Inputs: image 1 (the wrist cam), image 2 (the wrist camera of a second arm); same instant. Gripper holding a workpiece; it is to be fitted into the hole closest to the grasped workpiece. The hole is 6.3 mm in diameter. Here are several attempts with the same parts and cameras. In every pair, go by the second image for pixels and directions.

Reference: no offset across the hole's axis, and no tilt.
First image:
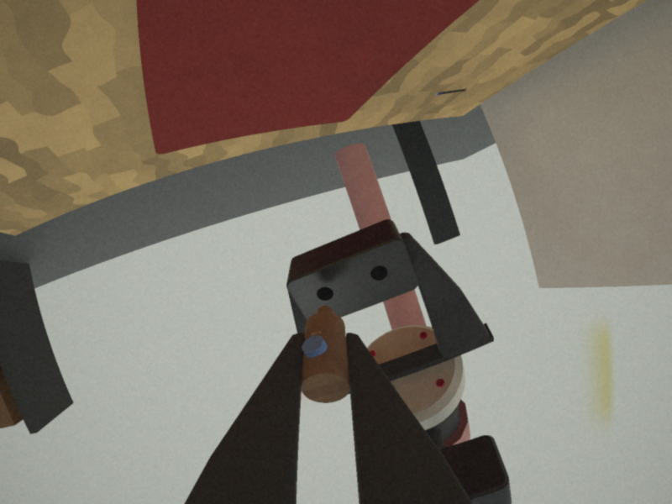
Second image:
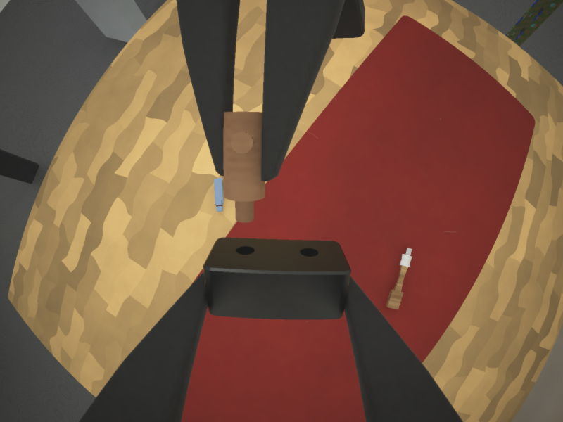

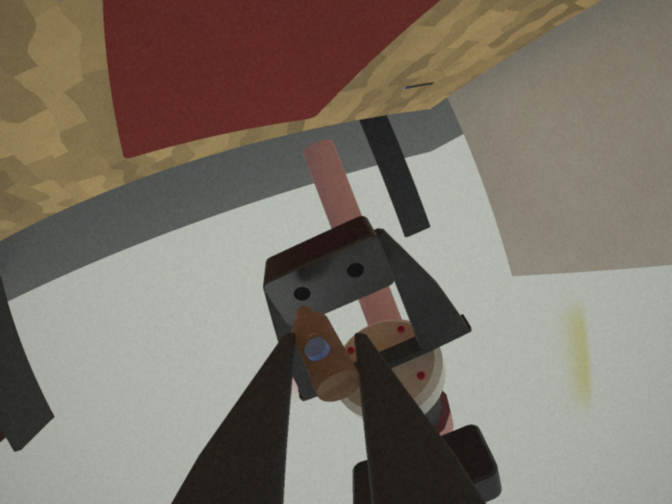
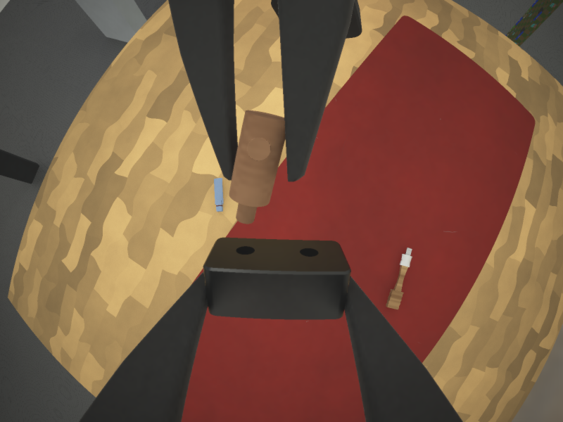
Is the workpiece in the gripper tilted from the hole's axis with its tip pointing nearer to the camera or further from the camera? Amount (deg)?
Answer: further, 8 deg

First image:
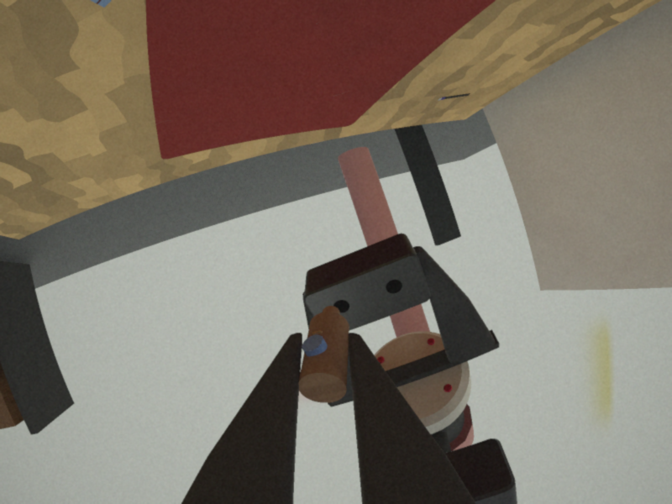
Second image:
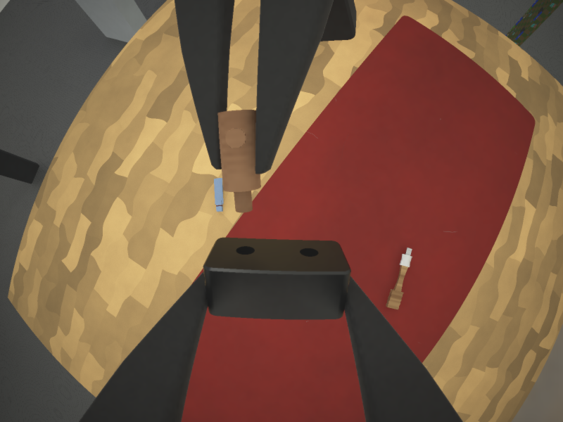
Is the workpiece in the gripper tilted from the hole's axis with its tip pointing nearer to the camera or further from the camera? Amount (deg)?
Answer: nearer, 3 deg

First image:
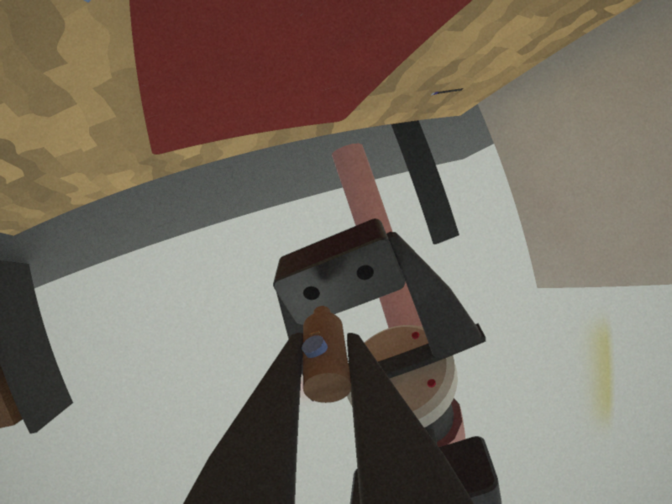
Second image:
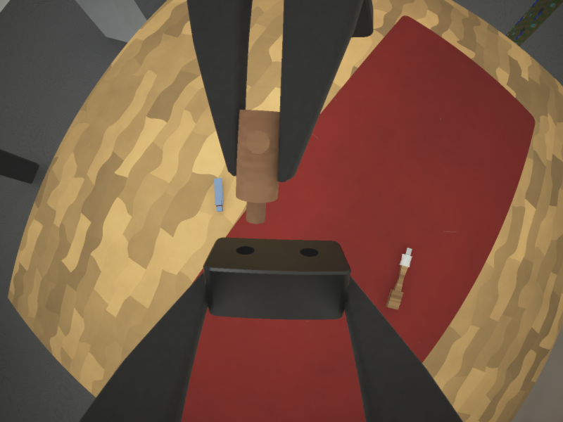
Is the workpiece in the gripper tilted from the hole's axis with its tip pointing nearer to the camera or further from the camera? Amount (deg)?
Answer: further, 1 deg

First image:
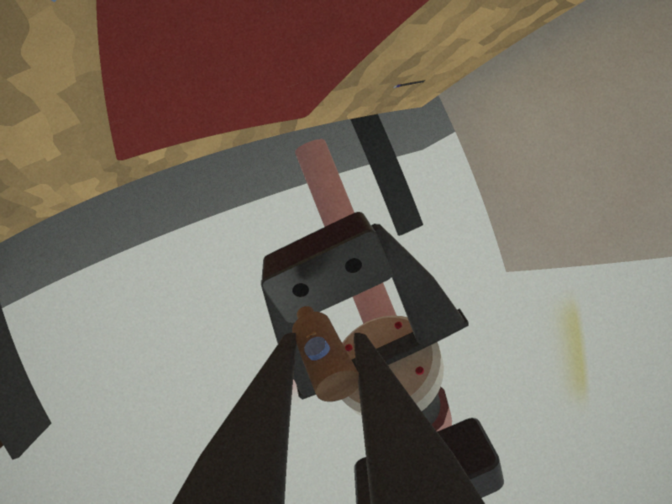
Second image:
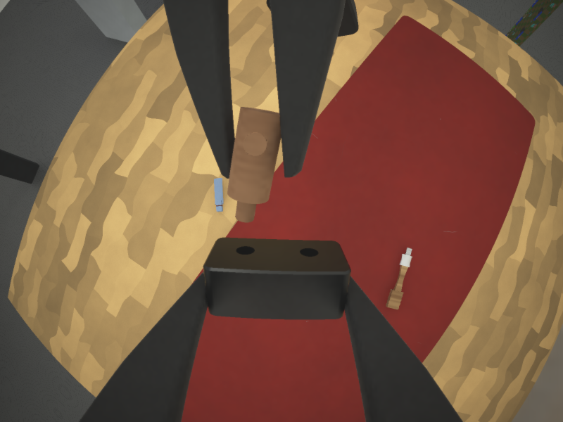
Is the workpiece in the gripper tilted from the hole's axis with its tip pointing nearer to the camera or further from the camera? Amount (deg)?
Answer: further, 6 deg
